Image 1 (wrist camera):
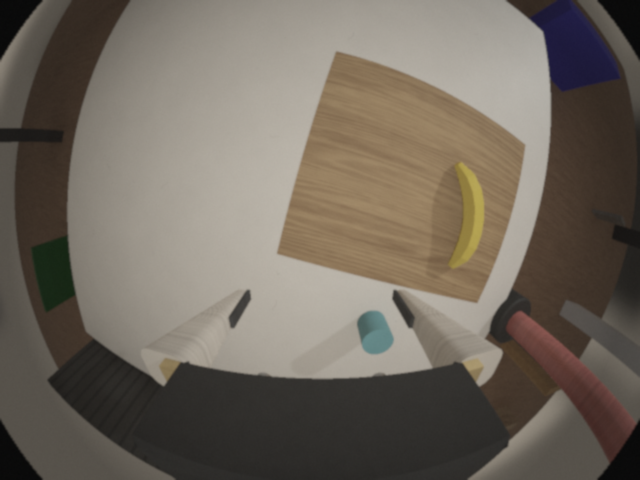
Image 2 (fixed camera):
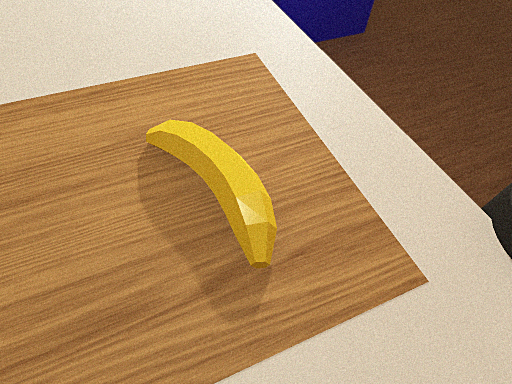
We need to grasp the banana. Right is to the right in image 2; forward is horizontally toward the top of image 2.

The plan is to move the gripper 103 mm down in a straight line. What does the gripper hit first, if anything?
Nothing
